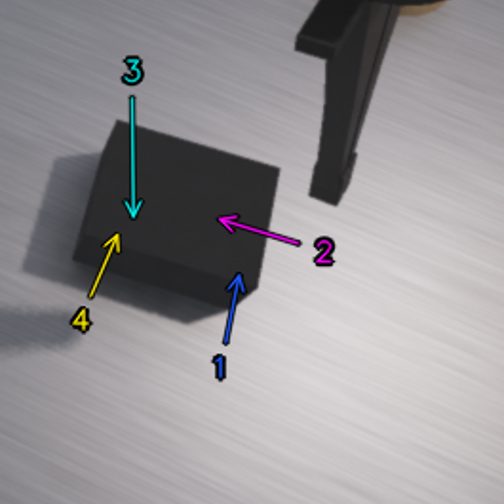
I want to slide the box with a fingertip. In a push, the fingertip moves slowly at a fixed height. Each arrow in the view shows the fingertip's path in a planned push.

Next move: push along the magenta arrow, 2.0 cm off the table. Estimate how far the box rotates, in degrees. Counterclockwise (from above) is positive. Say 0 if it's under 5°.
0
